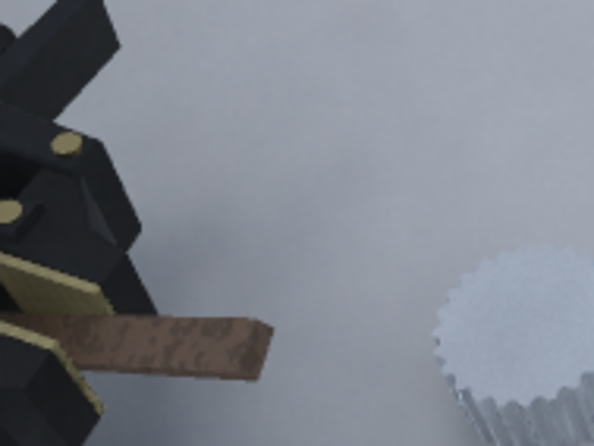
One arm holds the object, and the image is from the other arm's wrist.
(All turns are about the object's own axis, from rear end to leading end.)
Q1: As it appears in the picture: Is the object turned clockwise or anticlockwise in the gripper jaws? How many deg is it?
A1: 15° anticlockwise
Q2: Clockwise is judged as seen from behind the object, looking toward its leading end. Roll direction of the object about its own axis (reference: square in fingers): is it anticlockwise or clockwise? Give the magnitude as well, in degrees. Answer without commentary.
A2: 15° clockwise
